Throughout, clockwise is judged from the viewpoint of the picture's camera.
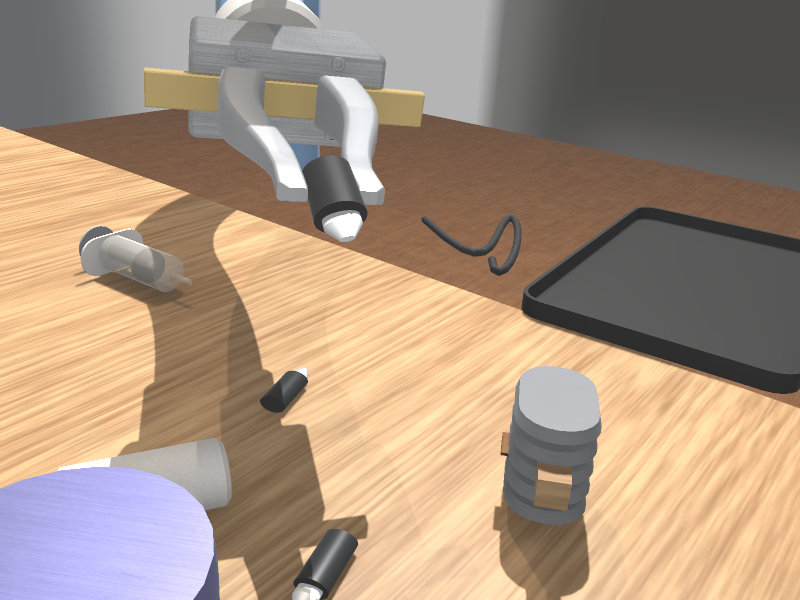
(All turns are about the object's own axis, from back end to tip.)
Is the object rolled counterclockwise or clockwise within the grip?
counterclockwise

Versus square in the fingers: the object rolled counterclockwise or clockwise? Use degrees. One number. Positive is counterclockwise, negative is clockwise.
+16
